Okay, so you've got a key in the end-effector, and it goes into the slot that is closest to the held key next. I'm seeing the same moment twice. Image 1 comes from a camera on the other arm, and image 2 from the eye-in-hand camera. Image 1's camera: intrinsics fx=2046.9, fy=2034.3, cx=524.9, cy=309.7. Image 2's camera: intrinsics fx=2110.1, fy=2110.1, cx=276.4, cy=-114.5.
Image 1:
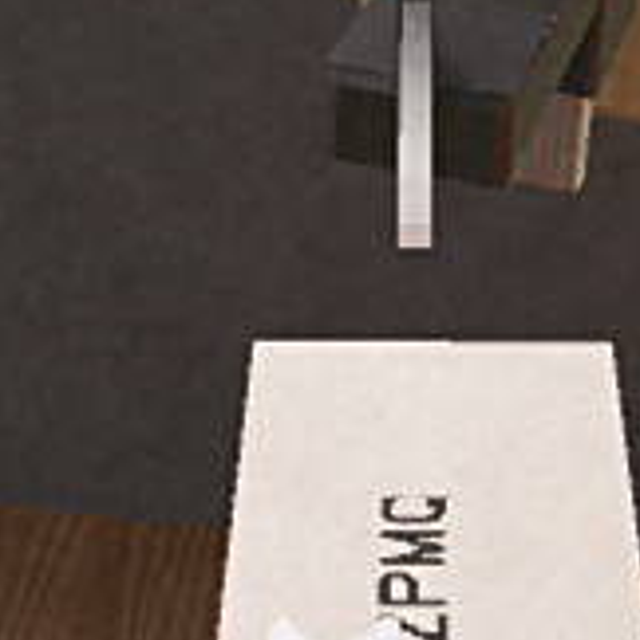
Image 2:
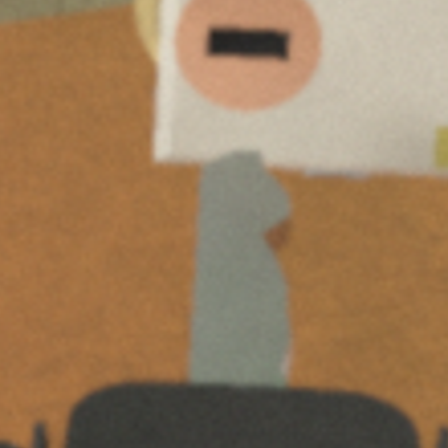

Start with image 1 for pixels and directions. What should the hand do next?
It's lined up and straight, so guide it straight in.
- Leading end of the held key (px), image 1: [415, 235]
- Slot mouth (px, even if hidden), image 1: [411, 427]
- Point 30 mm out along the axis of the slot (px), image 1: [413, 190]
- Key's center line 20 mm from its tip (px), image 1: [416, 107]
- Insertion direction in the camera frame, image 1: [0.04, 0.55, -0.83]
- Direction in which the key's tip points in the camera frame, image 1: [0.04, 0.55, -0.83]
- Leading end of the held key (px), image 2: [246, 165]
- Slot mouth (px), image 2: [248, 43]
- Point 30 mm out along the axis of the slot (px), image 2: [246, 204]
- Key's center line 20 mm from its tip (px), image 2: [244, 299]
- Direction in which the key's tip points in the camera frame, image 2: [-0.01, -0.31, 0.95]
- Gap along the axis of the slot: 23.4 mm
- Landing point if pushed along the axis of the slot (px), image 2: [247, 44]
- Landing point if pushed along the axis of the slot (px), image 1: [413, 427]
